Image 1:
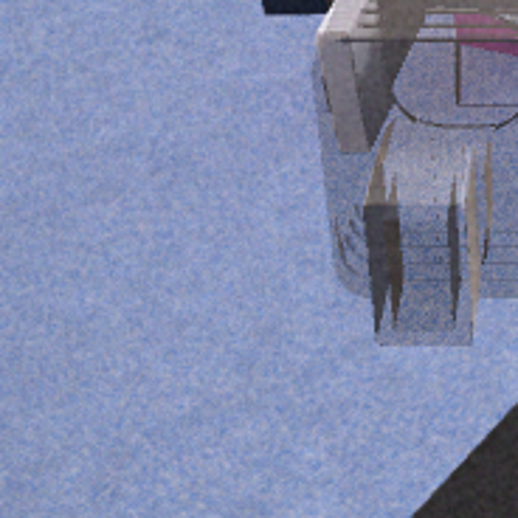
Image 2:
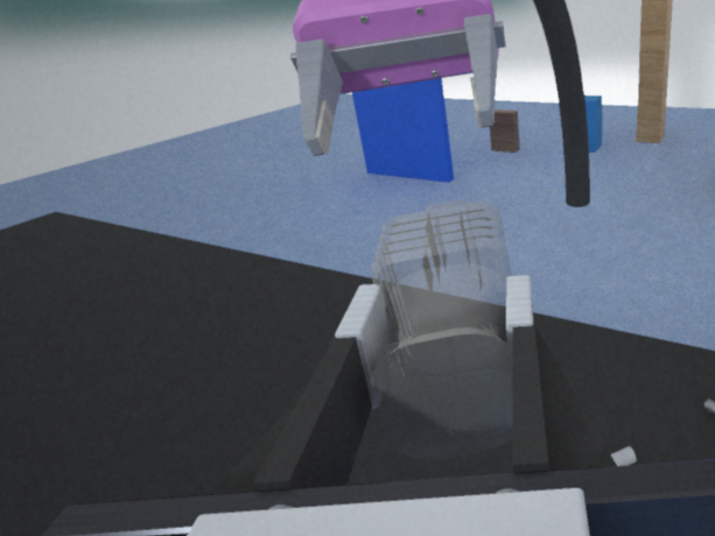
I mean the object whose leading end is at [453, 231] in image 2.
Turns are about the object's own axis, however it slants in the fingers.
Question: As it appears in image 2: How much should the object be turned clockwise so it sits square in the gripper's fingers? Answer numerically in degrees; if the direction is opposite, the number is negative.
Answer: 5
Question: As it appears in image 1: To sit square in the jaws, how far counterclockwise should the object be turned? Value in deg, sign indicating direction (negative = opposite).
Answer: 5
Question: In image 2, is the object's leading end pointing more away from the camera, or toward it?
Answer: Away
